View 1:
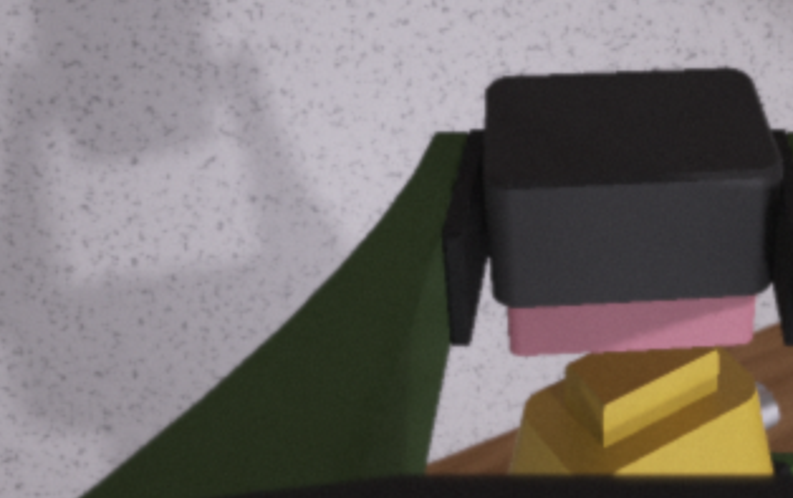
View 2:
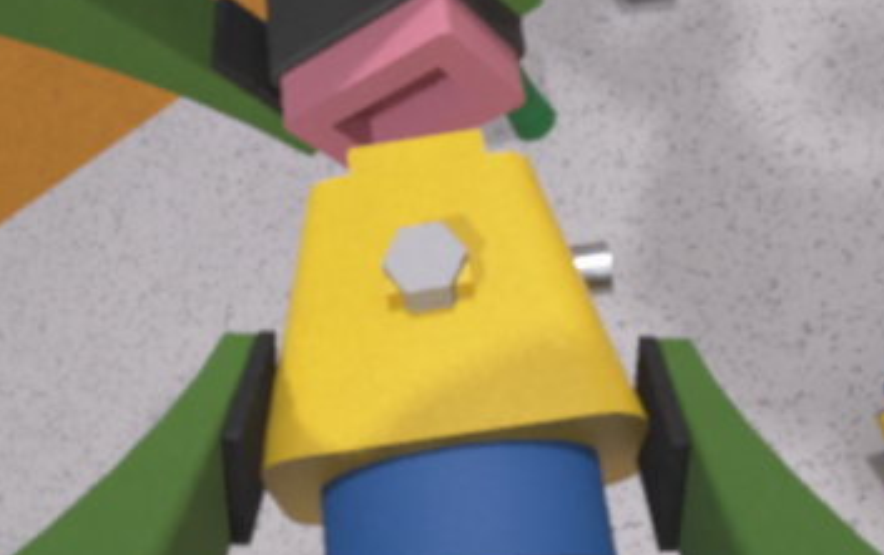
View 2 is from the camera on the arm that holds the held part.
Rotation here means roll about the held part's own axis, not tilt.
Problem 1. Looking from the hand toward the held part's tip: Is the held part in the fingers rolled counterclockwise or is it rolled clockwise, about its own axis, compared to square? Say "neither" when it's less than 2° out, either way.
Counterclockwise

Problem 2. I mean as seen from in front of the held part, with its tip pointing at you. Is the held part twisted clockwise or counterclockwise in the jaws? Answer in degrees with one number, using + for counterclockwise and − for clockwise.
-6

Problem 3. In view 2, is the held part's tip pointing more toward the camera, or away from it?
Away
